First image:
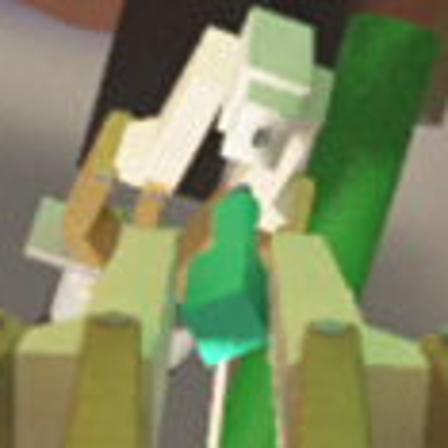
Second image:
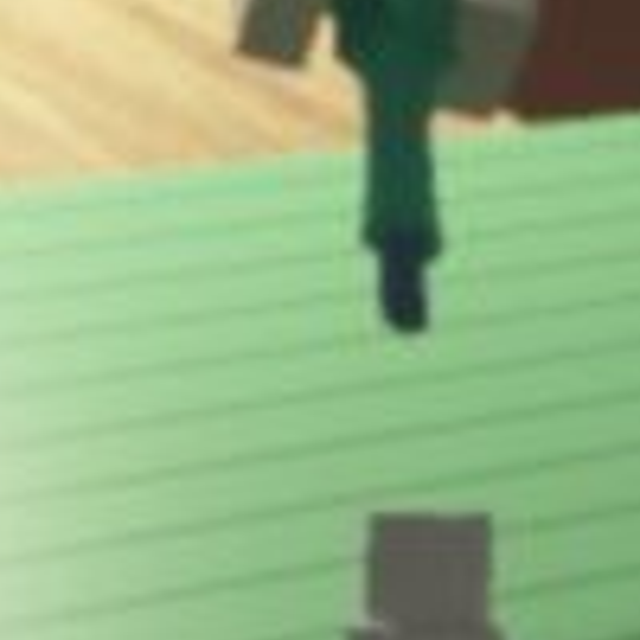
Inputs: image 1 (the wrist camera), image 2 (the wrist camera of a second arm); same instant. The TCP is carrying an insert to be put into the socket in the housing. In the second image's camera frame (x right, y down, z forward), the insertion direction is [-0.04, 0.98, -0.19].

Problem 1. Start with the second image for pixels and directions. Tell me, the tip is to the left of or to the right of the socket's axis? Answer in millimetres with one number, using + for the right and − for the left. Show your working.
Tip at (403, 321), socket at (429, 532)
Gap along the axis ≈ 23.9 mm
Pushed straight in, it lands at (394, 532)
Its miss has a component of 34.8 px to the left
Scale that way ≈ 9.48 px/mm
Offset = 34.8 / 9.48 = 3.7 mm
Answer: -3.7
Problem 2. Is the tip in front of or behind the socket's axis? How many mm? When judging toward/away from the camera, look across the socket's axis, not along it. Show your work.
The second image: tip at (403, 321), socket at (429, 532)
The first image: tip at (239, 193), socket at (261, 139)
Let g be the gap along the axis, d the offset away from the second image's camera, and s the offset to the right in the second image
s ≈ -3.7 mm
In the second image it looks 22.5 mm out along the axis: 0.95 g - 0.31 d = 22.5
In the first image it looks 11.4 mm out along the axis: 0.53 g - 0.82 d + 0.24 s = 11.4
Solving: g = 23.8 mm, d = 0.4 mm
Answer: 0.4 mm behind
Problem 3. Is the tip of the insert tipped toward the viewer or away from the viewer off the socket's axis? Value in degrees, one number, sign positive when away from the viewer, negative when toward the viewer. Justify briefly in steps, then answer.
Tip at (403, 321)
30 mm back along its center line: (398, 109)
If it were straight, that would be at (414, 69)
The difference has a component of 34.0 px away from the viewer
At about 4.9 px/mm, that's 34.0 / 4.9 = 6.9 mm
Its back end leans asin(6.9 / 30) = 13° that way, so its tip points toward the viewer
Answer: -13
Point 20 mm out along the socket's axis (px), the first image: (256, 189)
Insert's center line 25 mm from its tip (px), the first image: (234, 241)
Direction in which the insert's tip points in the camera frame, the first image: [0.08, -0.40, 0.91]
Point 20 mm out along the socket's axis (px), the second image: (436, 354)
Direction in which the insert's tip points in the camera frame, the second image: [0.02, 0.91, -0.41]
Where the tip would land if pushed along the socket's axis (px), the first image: (246, 132)
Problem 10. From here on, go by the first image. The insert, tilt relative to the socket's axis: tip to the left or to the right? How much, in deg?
0°
